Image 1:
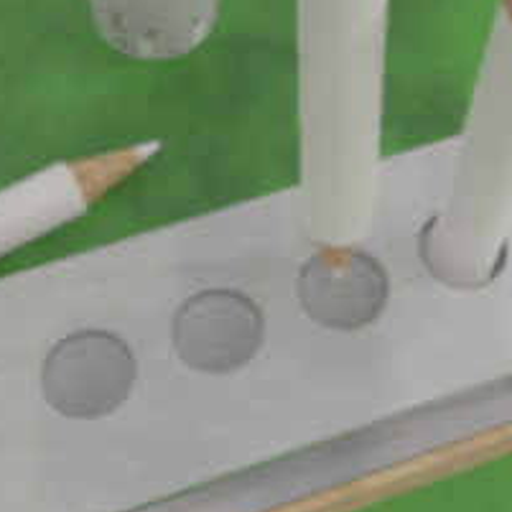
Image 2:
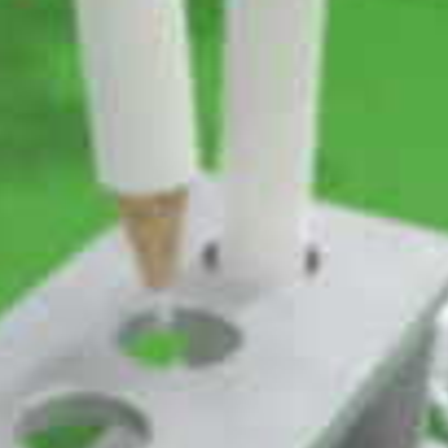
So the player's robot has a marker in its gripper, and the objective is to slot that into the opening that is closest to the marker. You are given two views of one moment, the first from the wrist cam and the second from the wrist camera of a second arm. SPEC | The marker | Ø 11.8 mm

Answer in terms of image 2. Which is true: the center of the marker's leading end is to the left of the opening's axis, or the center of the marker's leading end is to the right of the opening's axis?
left

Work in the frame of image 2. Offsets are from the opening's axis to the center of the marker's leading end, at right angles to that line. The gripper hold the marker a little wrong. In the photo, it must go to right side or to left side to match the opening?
Right side

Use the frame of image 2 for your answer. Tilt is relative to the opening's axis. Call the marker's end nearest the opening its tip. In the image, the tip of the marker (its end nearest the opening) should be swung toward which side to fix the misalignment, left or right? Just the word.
left

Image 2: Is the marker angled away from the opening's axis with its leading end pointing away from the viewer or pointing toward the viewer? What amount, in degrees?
toward, 3°

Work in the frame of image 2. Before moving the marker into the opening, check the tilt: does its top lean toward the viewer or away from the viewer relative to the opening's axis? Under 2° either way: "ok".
away
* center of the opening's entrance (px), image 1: (343, 286)
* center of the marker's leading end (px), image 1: (336, 276)
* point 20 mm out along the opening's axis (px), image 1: (351, 240)
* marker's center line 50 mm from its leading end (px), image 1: (340, 106)
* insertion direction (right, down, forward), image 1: [-0.07, 0.48, 0.87]
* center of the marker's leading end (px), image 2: (165, 321)
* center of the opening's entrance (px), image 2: (179, 333)
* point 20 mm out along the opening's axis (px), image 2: (183, 189)
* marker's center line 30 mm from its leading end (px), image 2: (139, 93)
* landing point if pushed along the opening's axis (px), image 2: (164, 333)
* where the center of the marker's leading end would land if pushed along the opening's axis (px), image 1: (336, 280)

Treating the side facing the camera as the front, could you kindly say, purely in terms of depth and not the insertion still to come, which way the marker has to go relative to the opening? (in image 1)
Toward the front

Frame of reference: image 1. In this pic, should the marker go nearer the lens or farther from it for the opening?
Nearer
